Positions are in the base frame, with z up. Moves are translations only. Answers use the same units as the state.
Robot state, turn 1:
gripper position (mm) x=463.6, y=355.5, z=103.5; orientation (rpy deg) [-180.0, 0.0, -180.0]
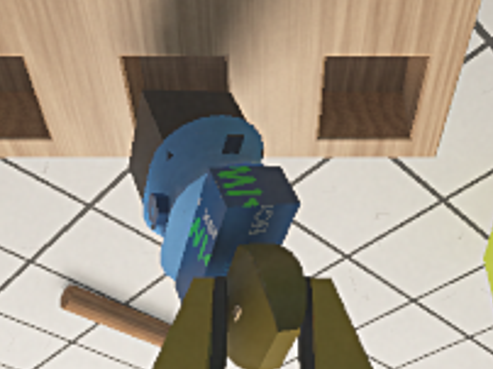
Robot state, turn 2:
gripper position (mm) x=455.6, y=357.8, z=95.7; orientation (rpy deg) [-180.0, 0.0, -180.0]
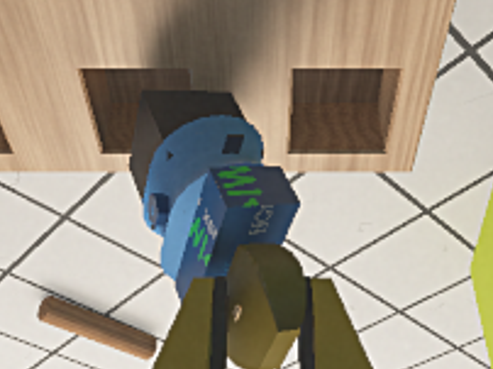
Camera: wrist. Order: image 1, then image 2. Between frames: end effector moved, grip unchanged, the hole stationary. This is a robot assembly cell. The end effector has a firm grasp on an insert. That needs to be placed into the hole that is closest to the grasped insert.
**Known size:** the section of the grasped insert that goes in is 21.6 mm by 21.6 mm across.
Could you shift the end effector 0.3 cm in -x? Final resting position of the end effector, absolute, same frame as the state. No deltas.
x=452.6, y=357.8, z=95.7
